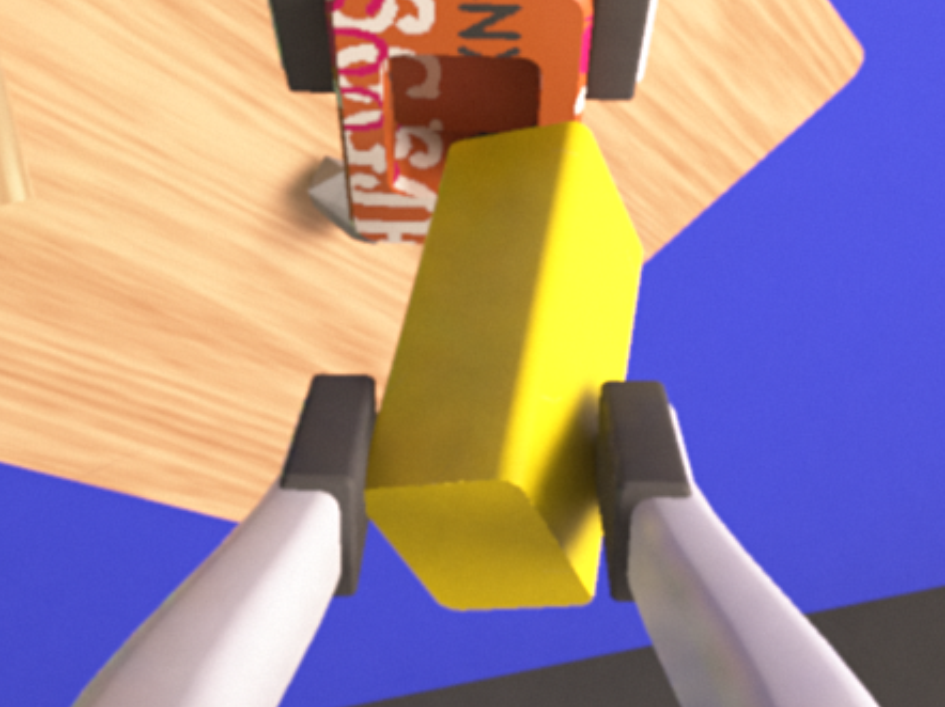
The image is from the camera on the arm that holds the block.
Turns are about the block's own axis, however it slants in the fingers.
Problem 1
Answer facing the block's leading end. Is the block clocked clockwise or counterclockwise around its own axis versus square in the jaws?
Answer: clockwise
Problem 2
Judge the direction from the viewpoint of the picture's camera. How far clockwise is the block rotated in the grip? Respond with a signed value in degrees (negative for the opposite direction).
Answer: -23
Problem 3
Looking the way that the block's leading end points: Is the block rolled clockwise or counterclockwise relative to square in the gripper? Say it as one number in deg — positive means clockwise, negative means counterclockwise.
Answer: -23
